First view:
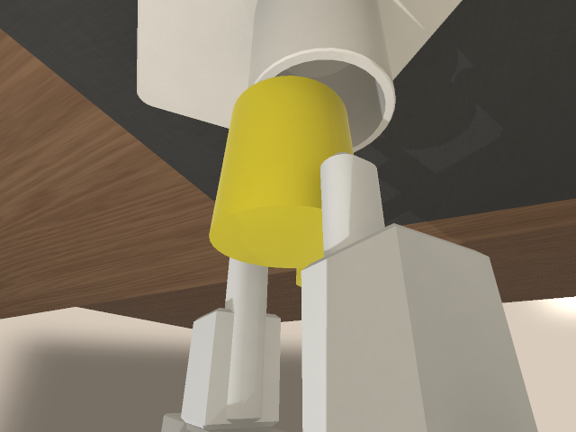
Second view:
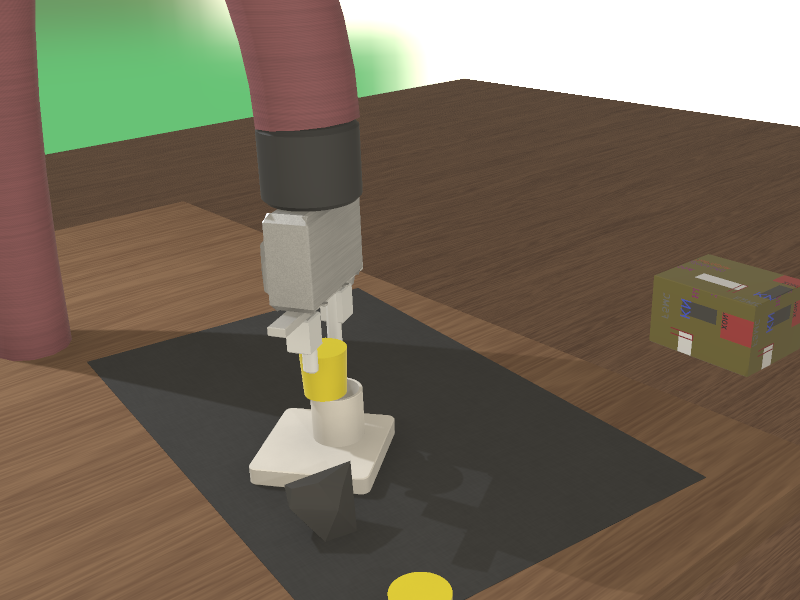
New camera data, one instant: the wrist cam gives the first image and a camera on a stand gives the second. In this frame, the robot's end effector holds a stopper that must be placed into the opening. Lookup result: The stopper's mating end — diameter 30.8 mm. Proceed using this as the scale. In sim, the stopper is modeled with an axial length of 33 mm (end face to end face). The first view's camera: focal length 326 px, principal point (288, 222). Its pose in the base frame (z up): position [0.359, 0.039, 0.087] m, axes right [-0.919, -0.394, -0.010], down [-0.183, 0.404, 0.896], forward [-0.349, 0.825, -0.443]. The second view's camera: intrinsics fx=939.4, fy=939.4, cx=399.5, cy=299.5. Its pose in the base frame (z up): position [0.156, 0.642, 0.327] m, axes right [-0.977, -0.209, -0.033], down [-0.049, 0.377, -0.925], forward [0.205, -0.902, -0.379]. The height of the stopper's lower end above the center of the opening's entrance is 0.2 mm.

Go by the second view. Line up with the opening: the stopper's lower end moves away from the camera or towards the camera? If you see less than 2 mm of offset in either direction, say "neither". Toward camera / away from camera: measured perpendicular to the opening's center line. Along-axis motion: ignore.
away

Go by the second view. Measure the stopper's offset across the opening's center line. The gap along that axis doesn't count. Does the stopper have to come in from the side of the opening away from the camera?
No

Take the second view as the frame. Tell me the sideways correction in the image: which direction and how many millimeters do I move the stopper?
Right, 7.2 mm

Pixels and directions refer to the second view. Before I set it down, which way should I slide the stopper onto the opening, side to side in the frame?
Right
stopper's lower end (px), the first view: (289, 124)
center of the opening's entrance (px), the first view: (319, 116)
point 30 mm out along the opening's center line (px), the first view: (324, 225)
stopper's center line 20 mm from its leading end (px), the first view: (288, 190)
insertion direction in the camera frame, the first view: [0.01, -0.90, 0.44]
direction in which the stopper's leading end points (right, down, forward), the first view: [0.01, -0.90, 0.44]
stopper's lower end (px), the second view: (325, 391)
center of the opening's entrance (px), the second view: (336, 388)
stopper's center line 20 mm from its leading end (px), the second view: (323, 365)
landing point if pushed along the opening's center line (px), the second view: (325, 391)
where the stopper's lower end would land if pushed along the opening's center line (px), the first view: (289, 123)

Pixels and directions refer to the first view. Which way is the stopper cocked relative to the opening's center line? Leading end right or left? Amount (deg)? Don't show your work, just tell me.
0°

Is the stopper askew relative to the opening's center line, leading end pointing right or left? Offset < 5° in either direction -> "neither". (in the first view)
neither
